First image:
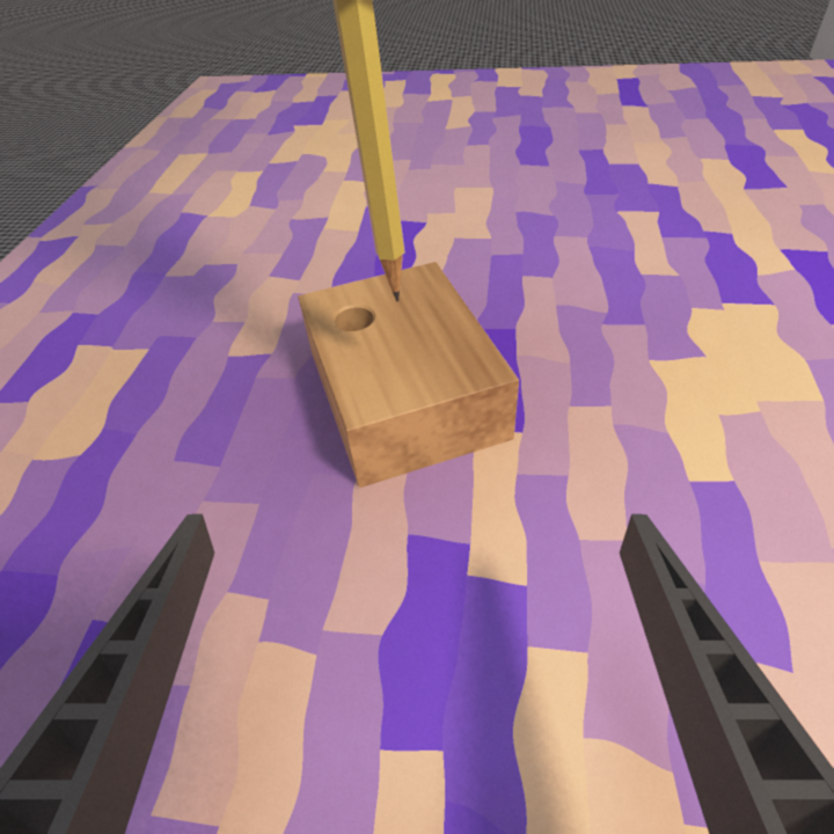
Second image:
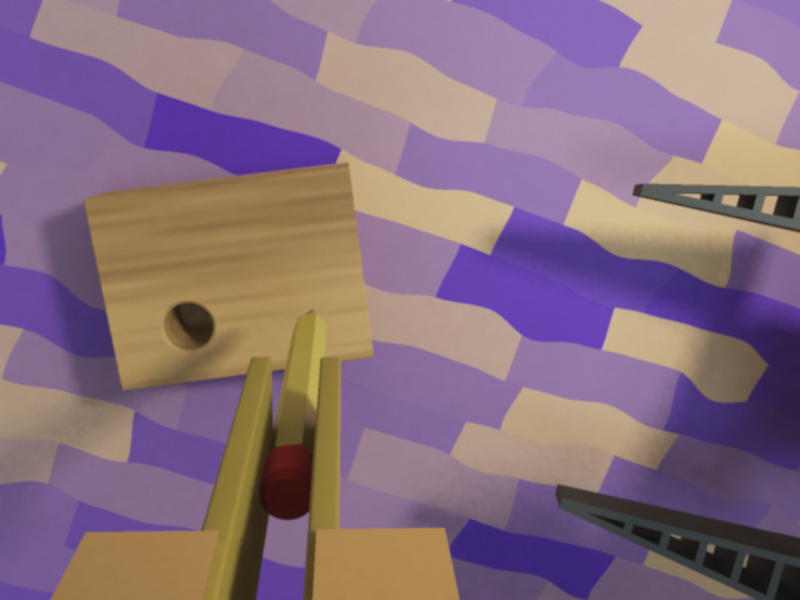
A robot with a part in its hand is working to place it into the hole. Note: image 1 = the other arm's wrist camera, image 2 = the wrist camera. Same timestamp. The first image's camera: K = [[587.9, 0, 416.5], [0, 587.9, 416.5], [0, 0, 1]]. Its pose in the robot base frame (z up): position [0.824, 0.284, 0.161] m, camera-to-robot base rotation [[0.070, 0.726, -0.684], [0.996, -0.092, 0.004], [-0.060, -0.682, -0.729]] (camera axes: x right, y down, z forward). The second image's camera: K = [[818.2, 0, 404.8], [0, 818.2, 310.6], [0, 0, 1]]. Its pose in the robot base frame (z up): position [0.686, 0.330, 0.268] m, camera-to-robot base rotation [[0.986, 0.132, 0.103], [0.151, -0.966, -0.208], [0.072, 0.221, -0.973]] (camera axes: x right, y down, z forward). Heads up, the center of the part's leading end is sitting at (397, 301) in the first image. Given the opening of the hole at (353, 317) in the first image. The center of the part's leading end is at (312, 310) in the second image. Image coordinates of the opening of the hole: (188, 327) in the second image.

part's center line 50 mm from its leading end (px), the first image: (370, 119)
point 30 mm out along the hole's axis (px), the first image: (341, 244)
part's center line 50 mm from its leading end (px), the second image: (303, 375)
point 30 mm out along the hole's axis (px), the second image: (166, 355)
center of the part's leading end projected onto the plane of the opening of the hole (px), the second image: (316, 287)
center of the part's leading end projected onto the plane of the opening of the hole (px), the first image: (405, 379)
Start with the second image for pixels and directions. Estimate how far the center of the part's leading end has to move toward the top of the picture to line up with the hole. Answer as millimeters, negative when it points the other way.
-11
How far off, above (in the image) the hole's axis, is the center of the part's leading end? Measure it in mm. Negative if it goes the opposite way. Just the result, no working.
11
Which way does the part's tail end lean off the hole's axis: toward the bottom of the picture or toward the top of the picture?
down
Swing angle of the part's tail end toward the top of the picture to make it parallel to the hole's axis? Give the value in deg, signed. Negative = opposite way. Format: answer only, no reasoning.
2
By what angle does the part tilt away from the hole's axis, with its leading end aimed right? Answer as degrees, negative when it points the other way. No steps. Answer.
0
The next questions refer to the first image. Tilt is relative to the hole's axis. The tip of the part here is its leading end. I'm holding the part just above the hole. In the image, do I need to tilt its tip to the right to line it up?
No
